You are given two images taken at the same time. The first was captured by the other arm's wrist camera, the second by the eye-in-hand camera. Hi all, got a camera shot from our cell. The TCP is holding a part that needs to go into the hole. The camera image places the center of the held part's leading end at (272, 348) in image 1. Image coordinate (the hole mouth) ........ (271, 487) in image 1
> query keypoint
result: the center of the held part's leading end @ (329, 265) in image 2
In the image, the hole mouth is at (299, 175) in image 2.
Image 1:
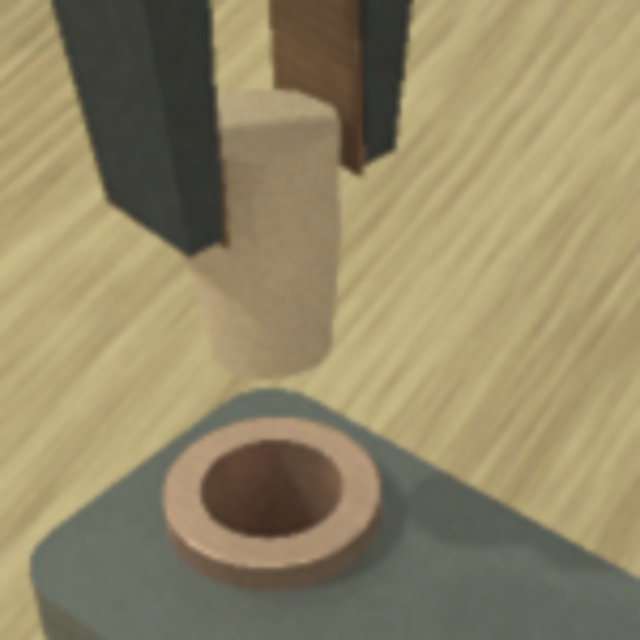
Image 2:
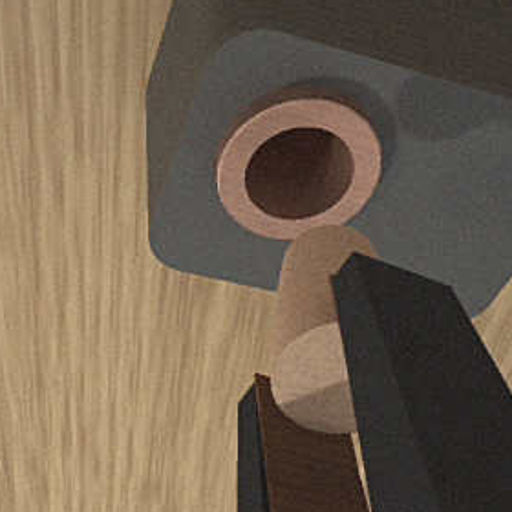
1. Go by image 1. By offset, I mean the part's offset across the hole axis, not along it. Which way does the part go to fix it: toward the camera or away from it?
Away from the camera, 1.1 mm.
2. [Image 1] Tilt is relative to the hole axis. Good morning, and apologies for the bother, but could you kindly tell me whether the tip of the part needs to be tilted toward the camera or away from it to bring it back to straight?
Away
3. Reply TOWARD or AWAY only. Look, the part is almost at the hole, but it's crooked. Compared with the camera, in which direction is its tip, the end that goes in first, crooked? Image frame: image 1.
TOWARD
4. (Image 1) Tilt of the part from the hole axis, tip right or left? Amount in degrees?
Right, 1°
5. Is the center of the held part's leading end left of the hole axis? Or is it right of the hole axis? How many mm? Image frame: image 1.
Right, 1.6 mm
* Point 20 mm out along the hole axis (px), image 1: (262, 381)
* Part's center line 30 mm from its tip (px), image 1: (251, 135)
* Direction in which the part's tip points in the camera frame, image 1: [0.04, 0.75, 0.66]
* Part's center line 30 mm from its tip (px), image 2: (344, 374)
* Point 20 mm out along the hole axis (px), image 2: (313, 240)
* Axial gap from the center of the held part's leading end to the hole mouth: 26.6 mm
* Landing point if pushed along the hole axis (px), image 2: (308, 176)
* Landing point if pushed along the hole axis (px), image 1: (283, 492)
